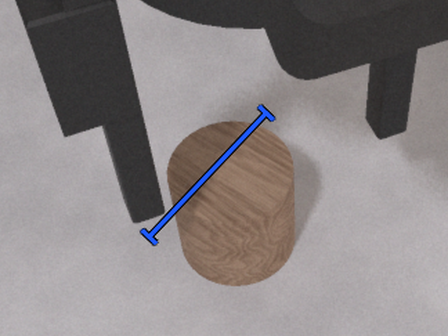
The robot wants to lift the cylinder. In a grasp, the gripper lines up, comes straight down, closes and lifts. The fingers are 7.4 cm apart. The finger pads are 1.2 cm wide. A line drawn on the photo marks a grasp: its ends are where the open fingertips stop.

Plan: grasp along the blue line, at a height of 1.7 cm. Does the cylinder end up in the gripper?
No
